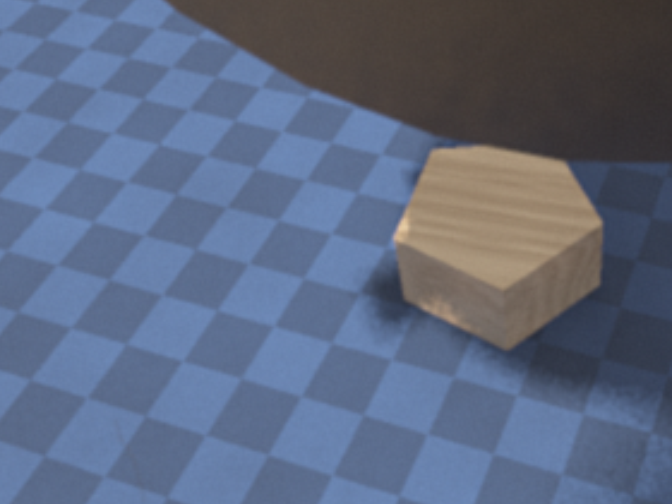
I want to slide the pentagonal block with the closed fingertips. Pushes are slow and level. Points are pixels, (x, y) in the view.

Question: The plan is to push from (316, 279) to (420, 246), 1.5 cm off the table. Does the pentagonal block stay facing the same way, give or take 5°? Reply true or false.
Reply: true
